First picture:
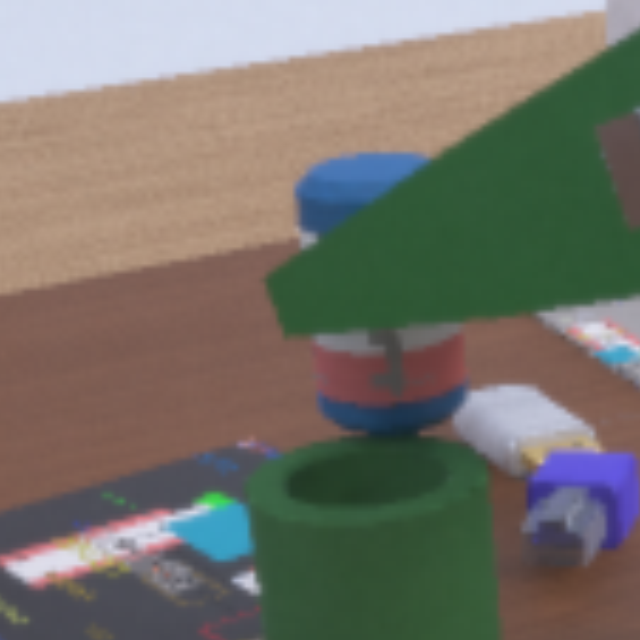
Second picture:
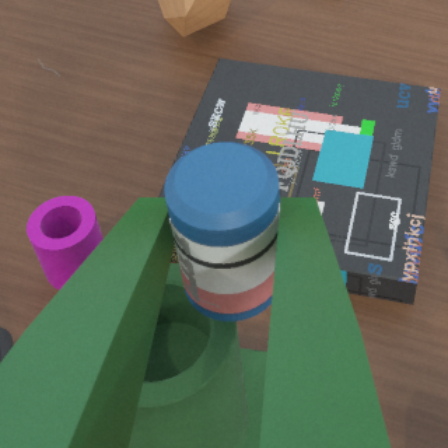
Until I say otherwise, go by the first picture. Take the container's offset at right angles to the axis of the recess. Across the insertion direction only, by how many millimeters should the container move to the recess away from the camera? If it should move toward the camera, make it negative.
-17.1 mm

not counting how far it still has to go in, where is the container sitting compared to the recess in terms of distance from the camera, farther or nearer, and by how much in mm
farther, 17.1 mm

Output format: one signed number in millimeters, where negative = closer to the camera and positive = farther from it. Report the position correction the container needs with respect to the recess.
-17.1

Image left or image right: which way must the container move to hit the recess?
Image left

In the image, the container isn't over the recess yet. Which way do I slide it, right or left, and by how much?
Left, 4.5 mm
